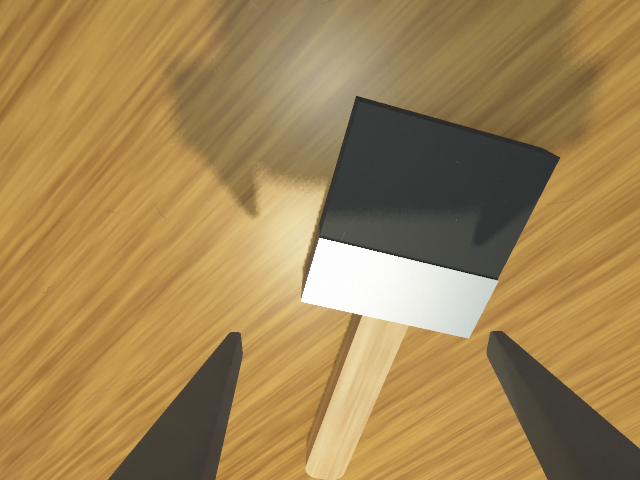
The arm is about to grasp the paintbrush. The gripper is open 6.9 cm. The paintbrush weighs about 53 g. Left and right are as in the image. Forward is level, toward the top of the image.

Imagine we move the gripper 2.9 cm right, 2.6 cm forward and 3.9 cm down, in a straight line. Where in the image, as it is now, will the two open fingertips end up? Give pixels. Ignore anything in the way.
[342, 205] and [547, 204]

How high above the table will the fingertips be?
0.7 cm

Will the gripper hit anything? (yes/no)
yes

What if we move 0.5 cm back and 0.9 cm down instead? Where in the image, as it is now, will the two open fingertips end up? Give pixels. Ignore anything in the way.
[247, 337] and [475, 336]

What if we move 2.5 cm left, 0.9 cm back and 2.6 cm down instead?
[183, 314] and [384, 313]

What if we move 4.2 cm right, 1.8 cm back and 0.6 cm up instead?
[388, 406] and [629, 405]

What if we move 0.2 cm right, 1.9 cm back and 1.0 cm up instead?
[246, 420] and [494, 419]
